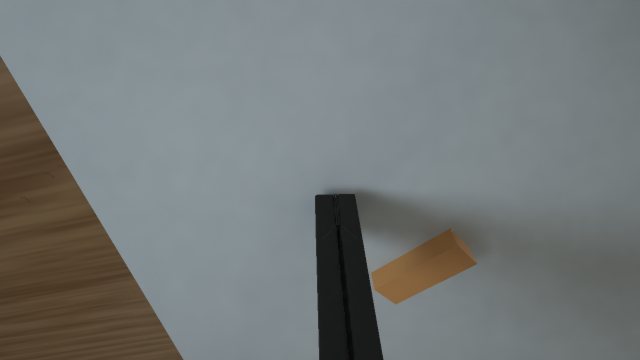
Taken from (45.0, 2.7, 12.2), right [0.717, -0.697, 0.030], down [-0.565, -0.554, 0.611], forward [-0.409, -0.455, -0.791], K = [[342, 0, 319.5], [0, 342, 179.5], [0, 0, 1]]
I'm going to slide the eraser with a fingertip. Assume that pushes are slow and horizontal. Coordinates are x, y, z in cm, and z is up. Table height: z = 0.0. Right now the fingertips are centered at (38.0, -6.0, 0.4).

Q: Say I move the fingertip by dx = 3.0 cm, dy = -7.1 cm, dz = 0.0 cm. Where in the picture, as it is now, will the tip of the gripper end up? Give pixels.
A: (466, 252)

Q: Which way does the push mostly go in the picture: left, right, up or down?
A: right

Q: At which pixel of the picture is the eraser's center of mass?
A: (421, 268)

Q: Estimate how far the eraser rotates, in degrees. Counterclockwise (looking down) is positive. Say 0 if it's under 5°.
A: -45

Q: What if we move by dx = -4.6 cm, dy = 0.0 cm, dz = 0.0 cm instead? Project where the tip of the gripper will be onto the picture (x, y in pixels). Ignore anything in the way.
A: (270, 259)

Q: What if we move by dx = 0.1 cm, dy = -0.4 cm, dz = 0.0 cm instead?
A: (342, 215)
